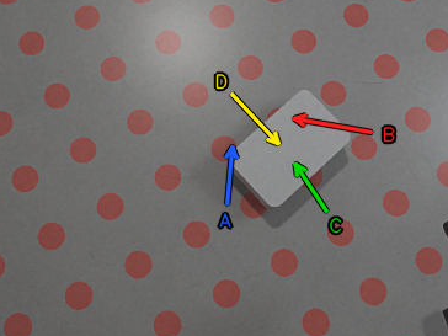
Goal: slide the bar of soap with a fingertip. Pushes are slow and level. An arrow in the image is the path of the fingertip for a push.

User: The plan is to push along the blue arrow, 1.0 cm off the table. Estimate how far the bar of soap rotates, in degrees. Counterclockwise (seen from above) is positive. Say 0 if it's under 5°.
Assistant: -24
